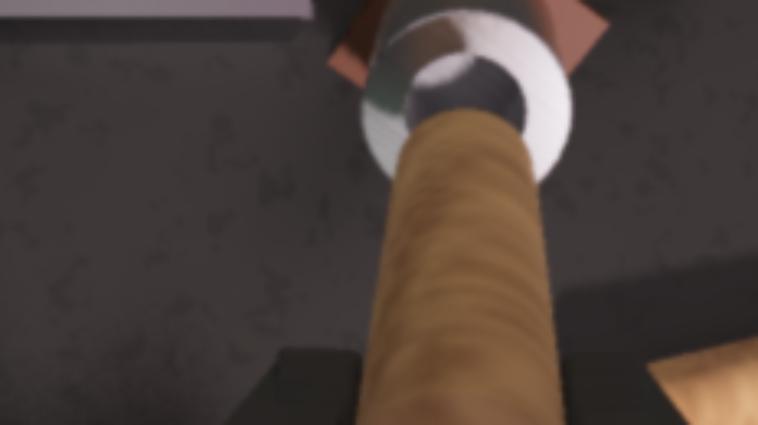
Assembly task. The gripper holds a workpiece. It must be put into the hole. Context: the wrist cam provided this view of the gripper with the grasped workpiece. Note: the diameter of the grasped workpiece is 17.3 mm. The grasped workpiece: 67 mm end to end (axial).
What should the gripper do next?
It's lined up and straight, so push it straight in.
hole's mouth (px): (466, 113)
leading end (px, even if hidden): (464, 169)
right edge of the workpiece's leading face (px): (518, 170)
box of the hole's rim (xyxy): [403, 53, 528, 171]
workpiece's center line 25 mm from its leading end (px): (463, 257)
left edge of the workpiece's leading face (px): (411, 168)
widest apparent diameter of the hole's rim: 125 px
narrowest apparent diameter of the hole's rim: 117 px
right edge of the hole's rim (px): (528, 114)
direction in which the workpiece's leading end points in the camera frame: [0.03, -0.32, 0.95]
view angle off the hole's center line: 19.5 degrees
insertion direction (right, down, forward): [0.03, -0.32, 0.95]
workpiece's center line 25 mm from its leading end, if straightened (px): (463, 257)
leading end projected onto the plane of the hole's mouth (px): (466, 113)
